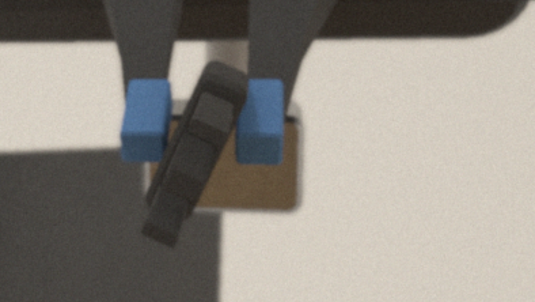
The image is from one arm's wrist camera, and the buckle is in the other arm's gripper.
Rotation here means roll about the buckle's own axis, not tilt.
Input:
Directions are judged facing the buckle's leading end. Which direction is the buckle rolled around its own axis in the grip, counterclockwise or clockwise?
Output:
clockwise
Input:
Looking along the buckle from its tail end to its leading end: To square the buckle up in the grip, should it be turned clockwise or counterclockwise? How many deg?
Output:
24 degrees clockwise
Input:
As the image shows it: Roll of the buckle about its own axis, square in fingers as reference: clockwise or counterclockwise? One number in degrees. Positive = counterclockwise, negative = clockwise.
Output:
-24
